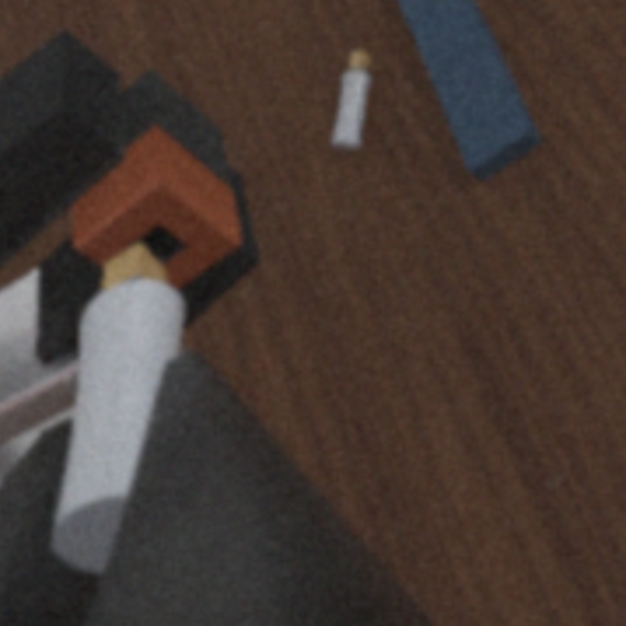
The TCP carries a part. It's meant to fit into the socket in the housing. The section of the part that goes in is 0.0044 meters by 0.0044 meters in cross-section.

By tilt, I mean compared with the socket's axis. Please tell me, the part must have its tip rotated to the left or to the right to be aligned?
To the left.

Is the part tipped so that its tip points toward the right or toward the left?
Its tip points toward the right.

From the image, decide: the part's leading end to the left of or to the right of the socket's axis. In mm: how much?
2.4 mm left

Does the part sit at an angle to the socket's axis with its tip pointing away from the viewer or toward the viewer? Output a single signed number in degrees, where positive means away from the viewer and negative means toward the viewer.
+8.7

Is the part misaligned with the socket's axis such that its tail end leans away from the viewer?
No

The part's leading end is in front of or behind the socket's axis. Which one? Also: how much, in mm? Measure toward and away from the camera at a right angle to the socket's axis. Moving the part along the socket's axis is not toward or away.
3.2 mm in front

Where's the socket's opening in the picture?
[158, 247]

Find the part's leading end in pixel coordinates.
[136, 266]

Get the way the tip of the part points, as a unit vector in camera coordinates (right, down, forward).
[0.00, -0.66, 0.75]

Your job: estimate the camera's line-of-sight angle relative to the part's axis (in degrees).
34.0

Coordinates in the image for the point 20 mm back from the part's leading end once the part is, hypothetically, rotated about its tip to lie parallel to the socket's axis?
[144, 419]

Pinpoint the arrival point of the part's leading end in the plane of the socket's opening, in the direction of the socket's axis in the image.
[134, 225]

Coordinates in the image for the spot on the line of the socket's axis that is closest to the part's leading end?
[161, 287]
